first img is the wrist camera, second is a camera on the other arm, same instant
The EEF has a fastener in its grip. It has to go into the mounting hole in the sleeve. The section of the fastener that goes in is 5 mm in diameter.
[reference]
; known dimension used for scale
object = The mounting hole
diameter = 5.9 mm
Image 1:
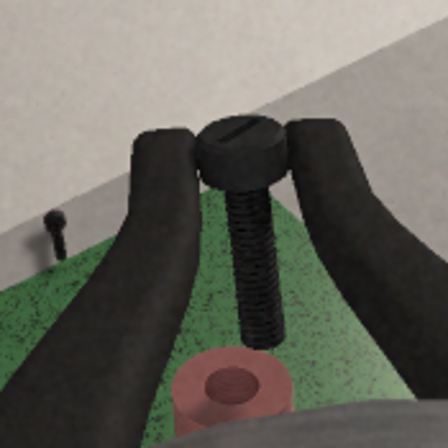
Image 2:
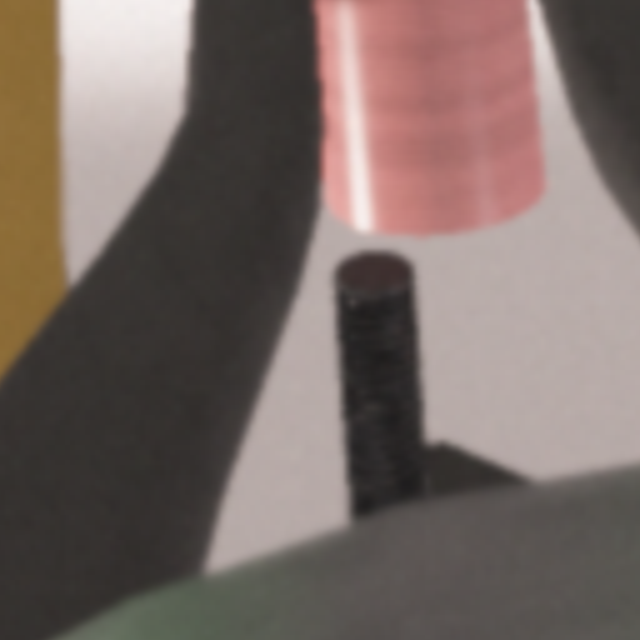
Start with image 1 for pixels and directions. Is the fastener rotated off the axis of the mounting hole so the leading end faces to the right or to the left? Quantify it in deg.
3° right

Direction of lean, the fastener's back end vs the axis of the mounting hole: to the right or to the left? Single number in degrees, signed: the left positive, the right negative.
3

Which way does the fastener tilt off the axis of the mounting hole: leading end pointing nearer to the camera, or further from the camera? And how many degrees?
4° nearer

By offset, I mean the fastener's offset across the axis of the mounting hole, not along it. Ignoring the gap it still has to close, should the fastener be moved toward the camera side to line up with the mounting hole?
Yes

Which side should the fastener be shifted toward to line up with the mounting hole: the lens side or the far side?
the lens side

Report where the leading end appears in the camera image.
(263, 337)

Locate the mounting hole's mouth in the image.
(231, 385)

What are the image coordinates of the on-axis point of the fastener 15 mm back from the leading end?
(248, 203)

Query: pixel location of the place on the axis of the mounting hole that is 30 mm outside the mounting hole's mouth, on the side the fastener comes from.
(214, 119)

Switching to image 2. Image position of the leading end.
(373, 269)

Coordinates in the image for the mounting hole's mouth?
(437, 189)

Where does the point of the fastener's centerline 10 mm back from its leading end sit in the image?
(384, 431)

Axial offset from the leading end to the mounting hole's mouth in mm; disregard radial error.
3.8 mm

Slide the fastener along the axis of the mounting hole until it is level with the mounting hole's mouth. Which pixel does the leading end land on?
(367, 205)

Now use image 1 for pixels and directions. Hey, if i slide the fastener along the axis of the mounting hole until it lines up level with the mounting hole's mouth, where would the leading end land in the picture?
(265, 369)

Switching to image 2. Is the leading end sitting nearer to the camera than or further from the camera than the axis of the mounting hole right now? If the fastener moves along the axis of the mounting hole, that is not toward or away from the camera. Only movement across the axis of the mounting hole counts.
nearer

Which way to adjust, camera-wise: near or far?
Far.
